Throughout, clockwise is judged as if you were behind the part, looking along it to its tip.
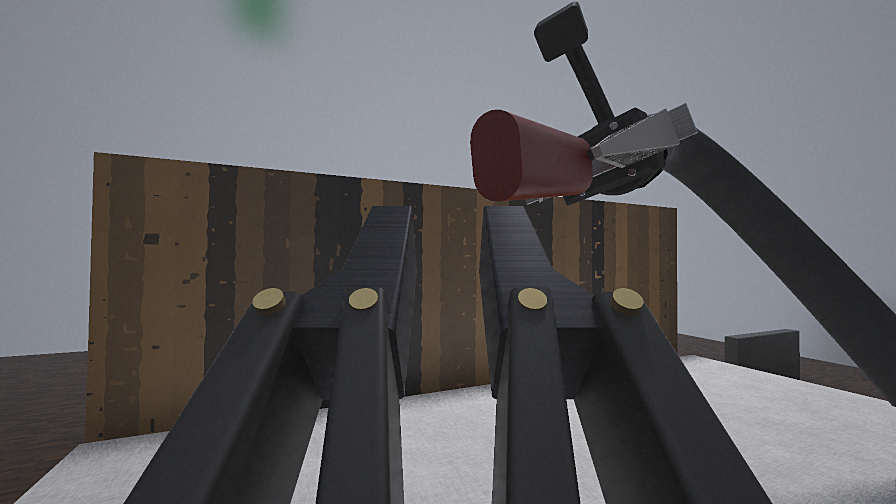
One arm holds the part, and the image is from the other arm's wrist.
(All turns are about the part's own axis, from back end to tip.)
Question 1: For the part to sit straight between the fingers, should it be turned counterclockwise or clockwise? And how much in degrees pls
16° clockwise
